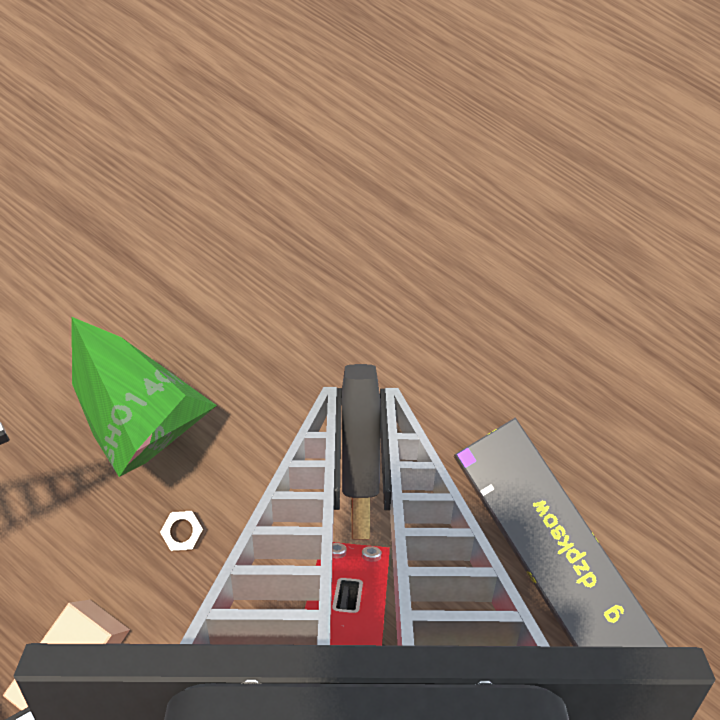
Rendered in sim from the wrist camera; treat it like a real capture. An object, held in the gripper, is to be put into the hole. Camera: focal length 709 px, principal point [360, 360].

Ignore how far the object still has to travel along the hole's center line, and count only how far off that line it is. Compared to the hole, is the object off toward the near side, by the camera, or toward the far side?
Toward the near side, 2.7 mm.
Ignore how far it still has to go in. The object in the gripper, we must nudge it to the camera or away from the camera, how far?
Away from the camera, 2.7 mm.
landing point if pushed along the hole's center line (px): [355, 601]
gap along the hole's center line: 22.2 mm
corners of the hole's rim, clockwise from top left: [341, 579], [359, 581], [355, 610], [335, 608]
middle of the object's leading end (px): [360, 528]
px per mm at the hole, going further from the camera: 2.3
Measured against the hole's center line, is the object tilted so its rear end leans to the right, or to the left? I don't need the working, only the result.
left
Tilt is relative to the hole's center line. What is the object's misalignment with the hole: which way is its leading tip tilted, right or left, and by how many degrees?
Right, 3 degrees
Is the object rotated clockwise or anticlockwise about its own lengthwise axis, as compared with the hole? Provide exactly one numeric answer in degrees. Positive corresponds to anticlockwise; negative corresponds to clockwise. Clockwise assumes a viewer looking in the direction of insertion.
6
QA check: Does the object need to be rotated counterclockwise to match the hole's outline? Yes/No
No
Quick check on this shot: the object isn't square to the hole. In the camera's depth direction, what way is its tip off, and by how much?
Toward the camera, 2°
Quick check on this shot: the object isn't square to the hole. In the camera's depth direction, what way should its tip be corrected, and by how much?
Away from the camera, 2°
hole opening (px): [348, 594]
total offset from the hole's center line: 3.4 mm
